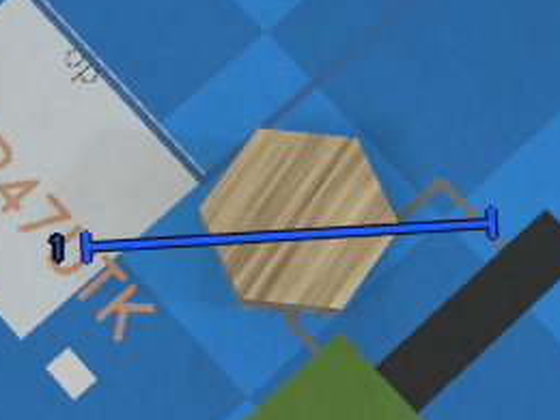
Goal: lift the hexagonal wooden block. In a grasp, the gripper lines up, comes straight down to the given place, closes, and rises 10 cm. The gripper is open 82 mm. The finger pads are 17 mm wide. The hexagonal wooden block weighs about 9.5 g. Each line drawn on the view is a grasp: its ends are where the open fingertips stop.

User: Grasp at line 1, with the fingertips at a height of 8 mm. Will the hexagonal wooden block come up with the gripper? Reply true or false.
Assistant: true
